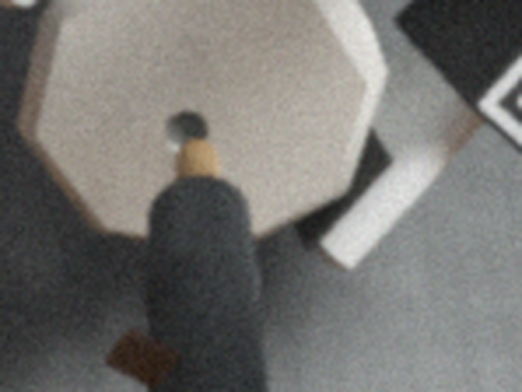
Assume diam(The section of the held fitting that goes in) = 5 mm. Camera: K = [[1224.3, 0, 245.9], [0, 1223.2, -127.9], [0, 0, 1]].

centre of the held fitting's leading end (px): [196, 157]
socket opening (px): [186, 131]
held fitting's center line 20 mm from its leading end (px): [201, 266]
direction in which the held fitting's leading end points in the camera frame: [-0.06, -0.33, 0.94]
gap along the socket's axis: 7.5 mm
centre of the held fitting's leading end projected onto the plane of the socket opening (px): [195, 123]
